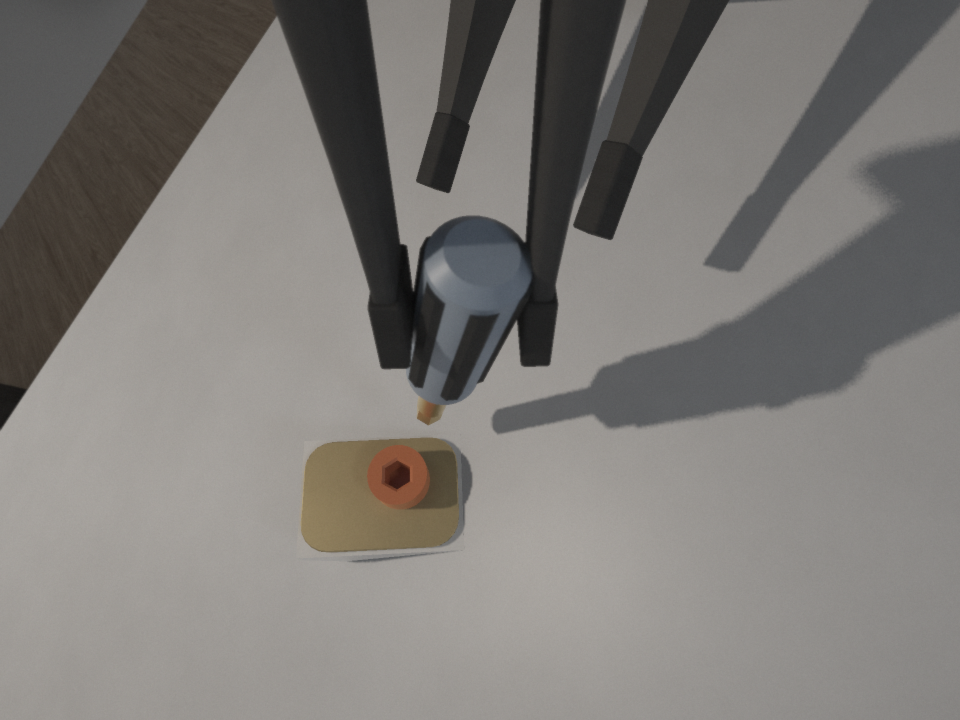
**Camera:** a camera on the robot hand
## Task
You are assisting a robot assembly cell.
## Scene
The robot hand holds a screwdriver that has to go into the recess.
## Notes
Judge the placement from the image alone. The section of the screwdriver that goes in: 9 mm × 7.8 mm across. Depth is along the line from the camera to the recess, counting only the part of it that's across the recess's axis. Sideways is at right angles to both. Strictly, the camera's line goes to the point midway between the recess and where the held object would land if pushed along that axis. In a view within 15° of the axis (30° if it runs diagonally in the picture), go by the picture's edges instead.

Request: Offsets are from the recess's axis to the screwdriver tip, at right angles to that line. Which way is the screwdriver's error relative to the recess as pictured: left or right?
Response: Right

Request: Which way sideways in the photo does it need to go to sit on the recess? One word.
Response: left

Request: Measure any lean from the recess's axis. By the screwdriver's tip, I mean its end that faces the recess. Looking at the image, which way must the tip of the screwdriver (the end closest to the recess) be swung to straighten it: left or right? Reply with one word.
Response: right

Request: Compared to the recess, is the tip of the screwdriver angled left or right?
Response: Left.

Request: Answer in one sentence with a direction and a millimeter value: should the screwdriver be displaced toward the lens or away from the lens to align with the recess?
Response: It should be displaced 11.4 mm toward the lens.

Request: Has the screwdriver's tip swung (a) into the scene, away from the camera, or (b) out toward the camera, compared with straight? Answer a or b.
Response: a
